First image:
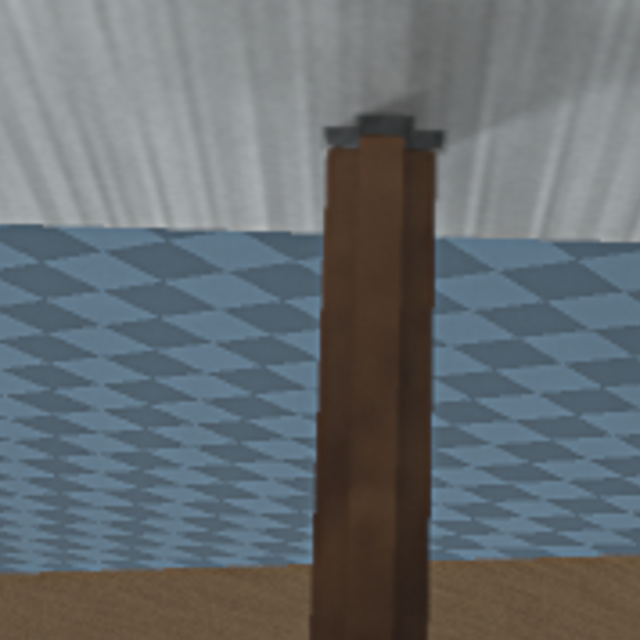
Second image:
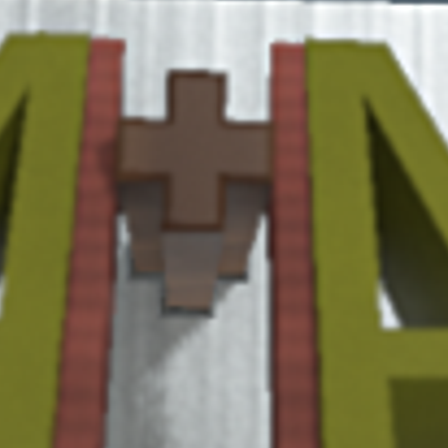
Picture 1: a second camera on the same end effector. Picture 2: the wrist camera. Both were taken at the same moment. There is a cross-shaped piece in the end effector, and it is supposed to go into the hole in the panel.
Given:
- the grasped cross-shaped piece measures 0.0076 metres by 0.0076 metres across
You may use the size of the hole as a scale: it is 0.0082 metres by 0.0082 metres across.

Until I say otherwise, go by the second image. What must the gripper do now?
It's lined up and straight, so slide it straight in.
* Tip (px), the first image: (381, 154)
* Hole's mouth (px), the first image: (384, 140)
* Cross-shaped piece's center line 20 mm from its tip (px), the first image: (374, 433)
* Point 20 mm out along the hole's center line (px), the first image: (376, 418)
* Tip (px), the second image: (190, 251)
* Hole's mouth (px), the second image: (188, 253)
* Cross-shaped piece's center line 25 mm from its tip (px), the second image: (192, 218)
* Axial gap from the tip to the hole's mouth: 1 mm
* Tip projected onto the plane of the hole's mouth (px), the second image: (190, 252)
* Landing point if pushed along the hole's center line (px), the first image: (381, 140)
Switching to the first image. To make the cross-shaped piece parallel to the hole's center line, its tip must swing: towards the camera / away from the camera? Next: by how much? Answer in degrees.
0 deg
